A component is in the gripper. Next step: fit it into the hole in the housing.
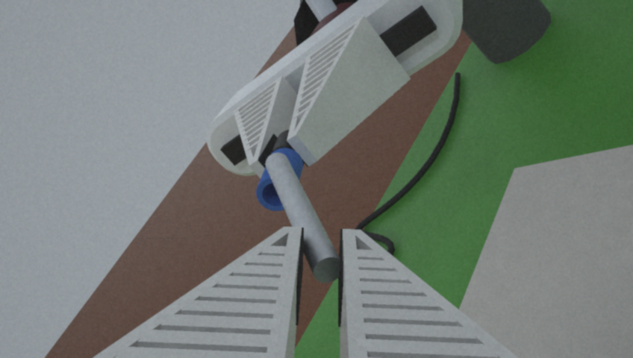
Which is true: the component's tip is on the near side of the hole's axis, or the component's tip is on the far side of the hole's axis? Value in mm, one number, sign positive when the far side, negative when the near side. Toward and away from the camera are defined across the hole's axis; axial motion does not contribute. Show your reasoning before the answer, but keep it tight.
Tip at (276, 163), hole at (275, 194)
Gap along the axis ≈ 1.6 mm
Pushed straight in, it lands at (277, 161)
Its miss has a component of 32.3 px to the near side
Scale that way ≈ 2.44 px/mm
Offset = 32.3 / 2.44 = 13.2 mm
=> -13.2
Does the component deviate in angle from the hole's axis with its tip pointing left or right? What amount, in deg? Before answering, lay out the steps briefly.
Tip at (276, 163)
50 mm back along its center line: (313, 238)
If it were straight, that would be at (248, 236)
The difference has a component of 61.1 px right
At about 3.53 px/mm, that's 61.1 / 3.53 = 17.3 mm
Its rear end leans asin(17.3 / 50) = 20° that way, so its tip points left
=> 20° left
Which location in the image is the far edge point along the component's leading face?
(273, 173)
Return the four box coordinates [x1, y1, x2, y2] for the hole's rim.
[262, 183, 288, 206]
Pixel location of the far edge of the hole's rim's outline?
(271, 205)
